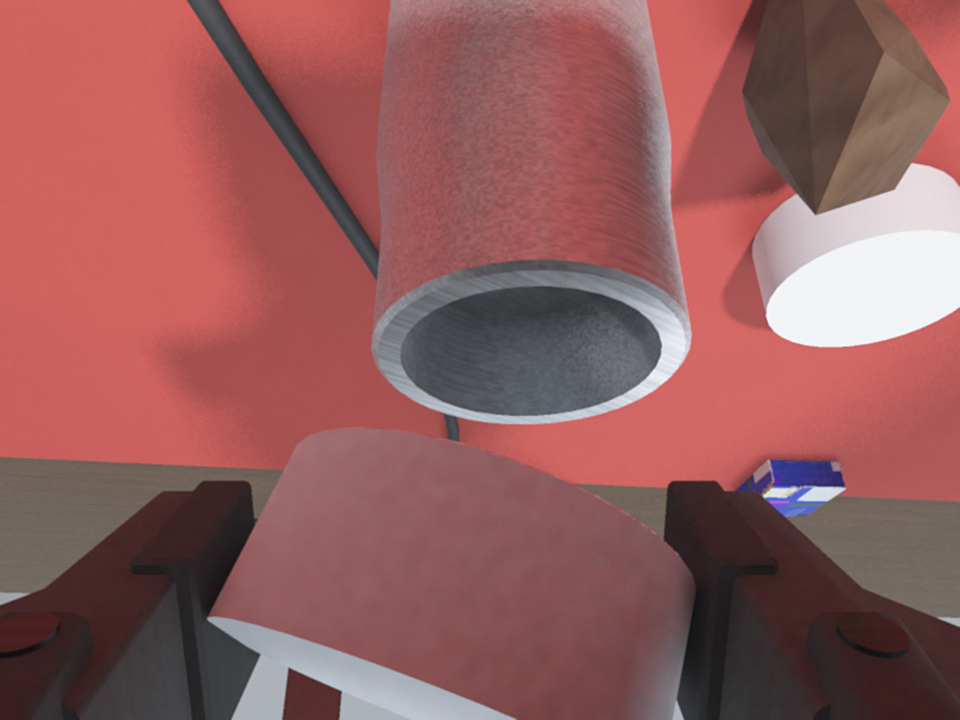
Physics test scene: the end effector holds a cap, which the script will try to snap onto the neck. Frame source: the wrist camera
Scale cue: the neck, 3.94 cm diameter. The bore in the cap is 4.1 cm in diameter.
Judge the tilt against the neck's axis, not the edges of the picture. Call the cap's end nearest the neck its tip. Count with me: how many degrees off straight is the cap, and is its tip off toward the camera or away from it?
3 degrees, away from the camera.

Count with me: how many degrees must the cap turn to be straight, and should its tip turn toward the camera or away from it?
3 degrees, toward the camera.

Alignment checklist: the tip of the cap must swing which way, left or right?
left

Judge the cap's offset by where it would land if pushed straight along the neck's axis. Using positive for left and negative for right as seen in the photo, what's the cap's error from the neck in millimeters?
+6 mm

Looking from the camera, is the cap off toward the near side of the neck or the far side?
Near side
